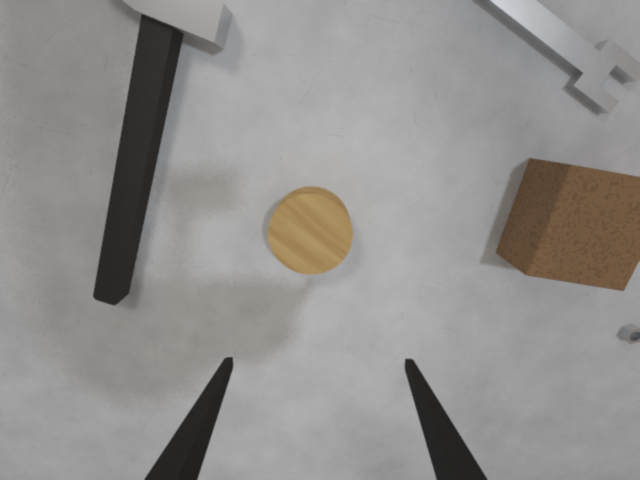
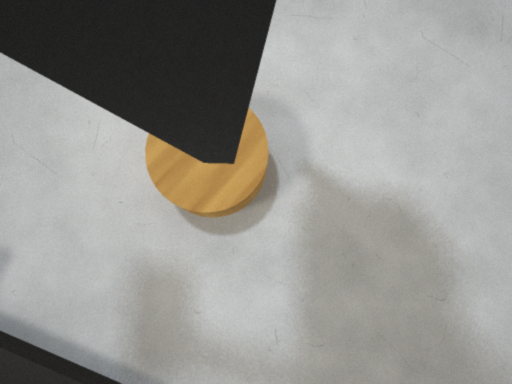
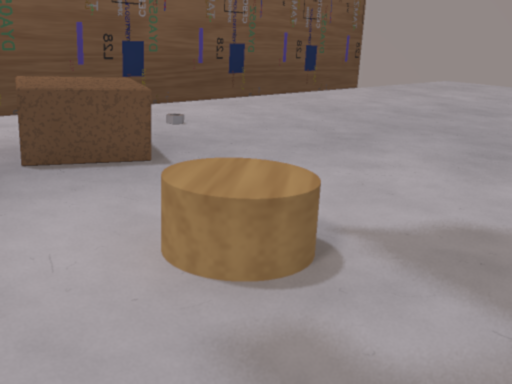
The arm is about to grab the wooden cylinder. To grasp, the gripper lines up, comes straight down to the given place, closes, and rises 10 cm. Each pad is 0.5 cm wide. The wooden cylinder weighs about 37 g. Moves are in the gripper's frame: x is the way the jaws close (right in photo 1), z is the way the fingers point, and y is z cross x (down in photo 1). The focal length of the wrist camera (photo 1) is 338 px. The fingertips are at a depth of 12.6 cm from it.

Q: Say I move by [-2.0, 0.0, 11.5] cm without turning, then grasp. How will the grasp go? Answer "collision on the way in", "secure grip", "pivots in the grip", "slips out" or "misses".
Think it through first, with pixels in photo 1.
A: Open fingertips: [246, 250] and [337, 251]
Their height above the table: 1.2 cm
Way in: a finger hits the wooden cylinder at [341, 261].
Answer: collision on the way in
